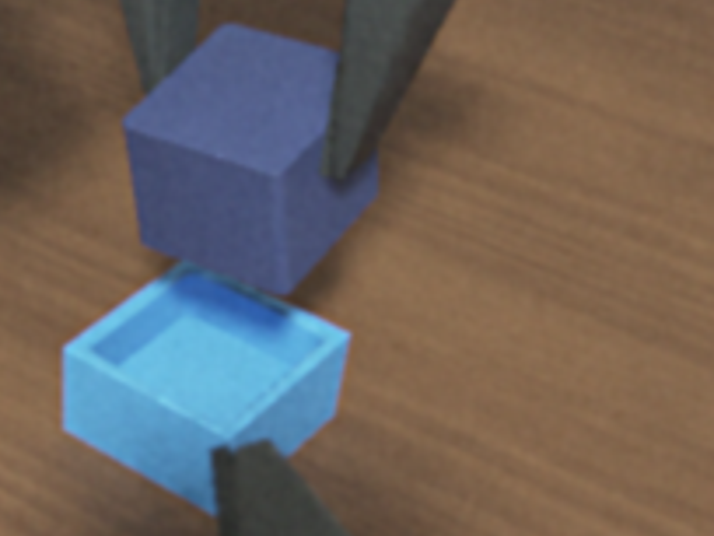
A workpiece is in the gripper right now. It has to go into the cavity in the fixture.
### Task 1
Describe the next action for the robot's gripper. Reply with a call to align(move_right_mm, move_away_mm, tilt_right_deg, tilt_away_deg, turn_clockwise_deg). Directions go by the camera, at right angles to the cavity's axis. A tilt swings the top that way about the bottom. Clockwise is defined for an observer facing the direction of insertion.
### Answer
align(-6.2, -0.1, 9, 6, 2)
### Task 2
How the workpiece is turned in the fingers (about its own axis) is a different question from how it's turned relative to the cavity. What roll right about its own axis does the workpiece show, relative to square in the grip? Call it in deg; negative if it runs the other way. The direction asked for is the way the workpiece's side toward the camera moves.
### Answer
3
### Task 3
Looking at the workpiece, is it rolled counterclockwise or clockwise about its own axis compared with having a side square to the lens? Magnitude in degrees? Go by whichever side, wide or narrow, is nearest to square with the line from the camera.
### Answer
36 degrees clockwise
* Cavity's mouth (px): x=207, y=340
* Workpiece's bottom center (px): x=258, y=217
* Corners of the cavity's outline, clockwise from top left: x=85, y=346, x=191, y=267, x=328, y=334, x=225, y=421
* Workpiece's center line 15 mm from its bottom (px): x=253, y=135
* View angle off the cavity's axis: 52 degrees
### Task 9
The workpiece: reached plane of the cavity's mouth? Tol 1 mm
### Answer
No
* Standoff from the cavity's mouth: 25.1 mm
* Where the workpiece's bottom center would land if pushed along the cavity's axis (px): x=242, y=343
